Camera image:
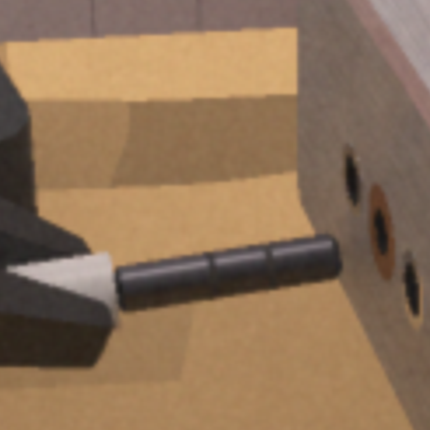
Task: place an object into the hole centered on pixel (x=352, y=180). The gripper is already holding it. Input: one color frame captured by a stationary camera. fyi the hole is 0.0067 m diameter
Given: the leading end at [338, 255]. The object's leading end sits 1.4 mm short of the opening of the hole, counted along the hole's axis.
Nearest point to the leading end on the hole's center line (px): [342, 181]
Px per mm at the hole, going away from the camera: 1.8
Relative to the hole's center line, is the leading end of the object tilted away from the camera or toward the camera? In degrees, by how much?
5 degrees toward
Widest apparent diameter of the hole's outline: 52 px
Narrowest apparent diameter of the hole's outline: 12 px
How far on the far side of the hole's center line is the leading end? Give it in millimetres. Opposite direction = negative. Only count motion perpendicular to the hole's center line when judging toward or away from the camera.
7
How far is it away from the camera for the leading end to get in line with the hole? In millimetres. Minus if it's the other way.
-7
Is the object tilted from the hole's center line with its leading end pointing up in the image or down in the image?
Up
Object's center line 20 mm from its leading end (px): [189, 279]
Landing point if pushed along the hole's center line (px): [348, 254]
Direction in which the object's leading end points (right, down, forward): [0.98, -0.16, 0.08]
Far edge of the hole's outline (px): [346, 181]
